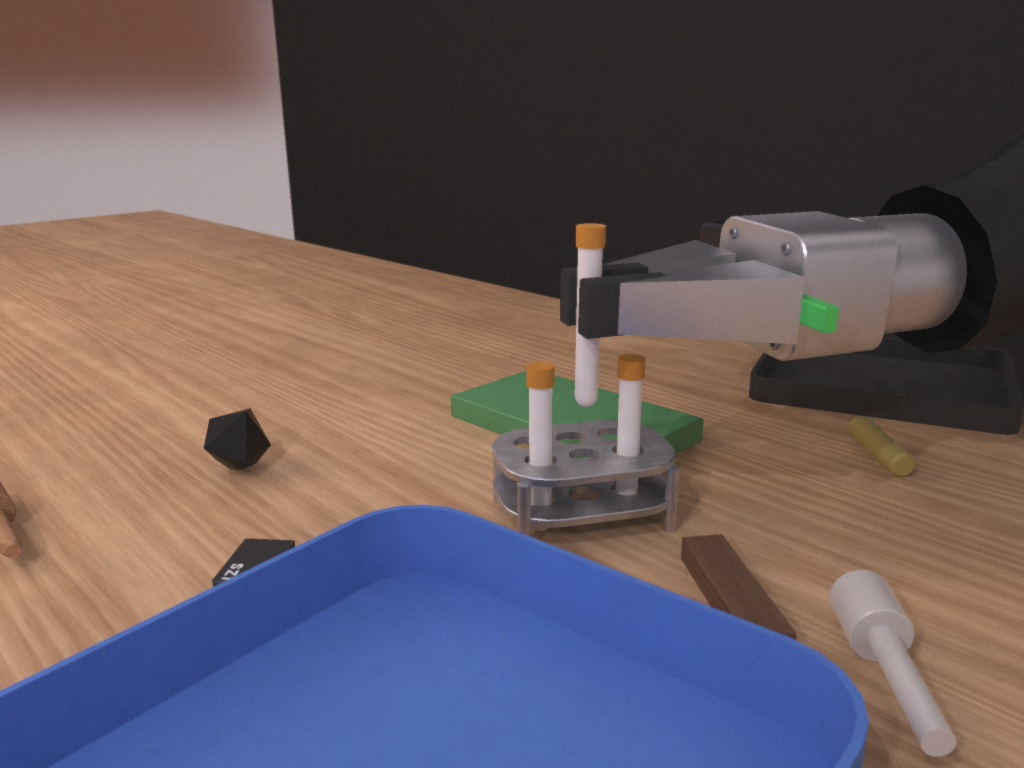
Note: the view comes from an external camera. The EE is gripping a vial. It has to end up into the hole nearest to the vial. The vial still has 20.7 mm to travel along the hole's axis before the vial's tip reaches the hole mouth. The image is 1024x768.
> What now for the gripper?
It's lined up and straight, so guide it straight in.
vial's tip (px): (585, 406)
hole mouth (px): (584, 454)
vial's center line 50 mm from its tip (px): (589, 276)
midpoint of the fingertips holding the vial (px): (573, 303)
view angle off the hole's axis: 66 degrees
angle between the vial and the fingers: 90 degrees
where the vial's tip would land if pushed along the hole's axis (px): (584, 455)
